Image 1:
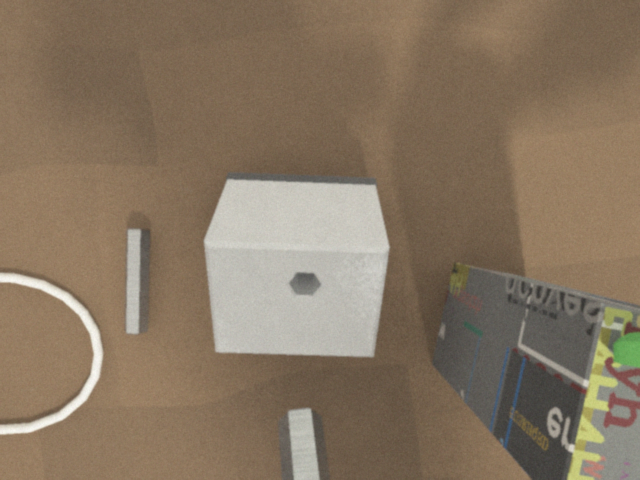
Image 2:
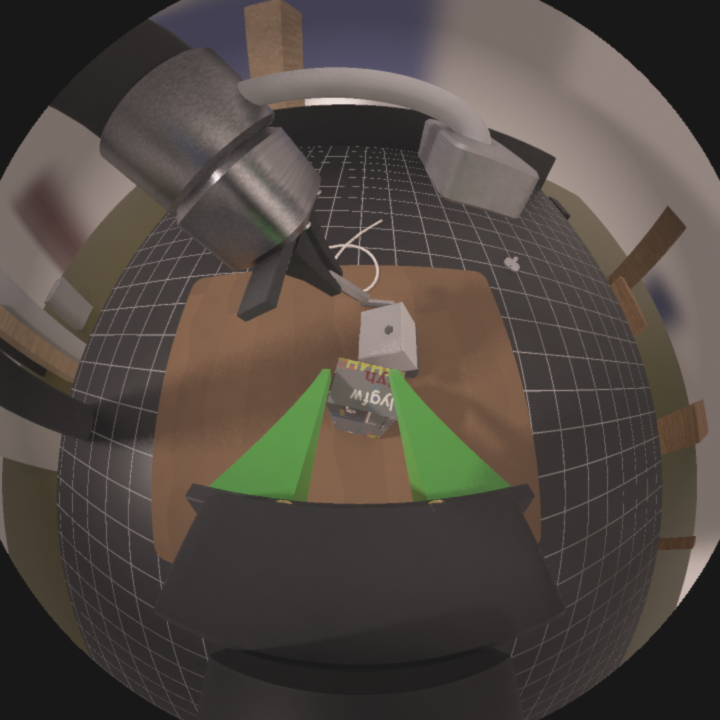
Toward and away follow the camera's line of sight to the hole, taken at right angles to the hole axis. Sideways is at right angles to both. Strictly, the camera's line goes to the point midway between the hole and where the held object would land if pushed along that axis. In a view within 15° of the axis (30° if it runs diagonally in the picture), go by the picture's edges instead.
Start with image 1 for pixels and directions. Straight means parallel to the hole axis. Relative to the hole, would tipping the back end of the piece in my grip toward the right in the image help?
No
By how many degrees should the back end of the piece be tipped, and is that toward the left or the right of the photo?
8°, toward the left.
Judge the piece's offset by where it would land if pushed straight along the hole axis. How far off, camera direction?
1.0 mm too close to the camera.
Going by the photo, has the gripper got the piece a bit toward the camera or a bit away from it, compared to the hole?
A bit toward the camera, 1.0 mm.
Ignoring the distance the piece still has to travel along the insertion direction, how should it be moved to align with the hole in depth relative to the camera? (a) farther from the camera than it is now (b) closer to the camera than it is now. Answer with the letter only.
a
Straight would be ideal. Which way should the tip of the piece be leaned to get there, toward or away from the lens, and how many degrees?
Away from the lens, 12°
